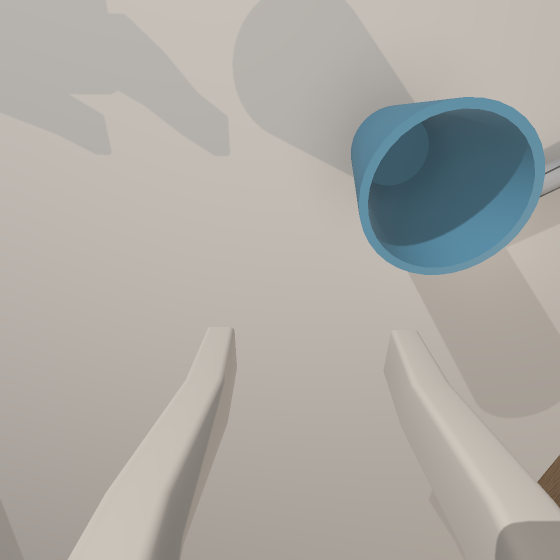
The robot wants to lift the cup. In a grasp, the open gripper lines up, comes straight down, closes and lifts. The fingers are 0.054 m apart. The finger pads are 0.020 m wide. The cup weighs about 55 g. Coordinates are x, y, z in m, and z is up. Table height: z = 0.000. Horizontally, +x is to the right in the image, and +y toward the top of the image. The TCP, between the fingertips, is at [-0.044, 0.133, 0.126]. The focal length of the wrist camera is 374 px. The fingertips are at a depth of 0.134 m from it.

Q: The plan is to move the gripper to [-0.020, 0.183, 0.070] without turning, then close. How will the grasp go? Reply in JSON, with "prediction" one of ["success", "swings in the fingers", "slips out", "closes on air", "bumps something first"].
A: {"prediction": "success"}

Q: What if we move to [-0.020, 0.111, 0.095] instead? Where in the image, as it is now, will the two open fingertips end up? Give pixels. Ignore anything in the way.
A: [297, 343] and [415, 345]

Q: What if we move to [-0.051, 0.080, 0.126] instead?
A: [225, 444] and [351, 447]

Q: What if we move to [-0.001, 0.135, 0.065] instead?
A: [335, 266] and [445, 267]

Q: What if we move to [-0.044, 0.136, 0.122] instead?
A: [236, 336] and [385, 338]

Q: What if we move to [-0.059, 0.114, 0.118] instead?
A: [203, 371] and [338, 374]

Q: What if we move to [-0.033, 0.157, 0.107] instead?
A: [267, 266] and [413, 268]

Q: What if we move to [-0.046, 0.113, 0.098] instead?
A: [240, 343] and [361, 345]
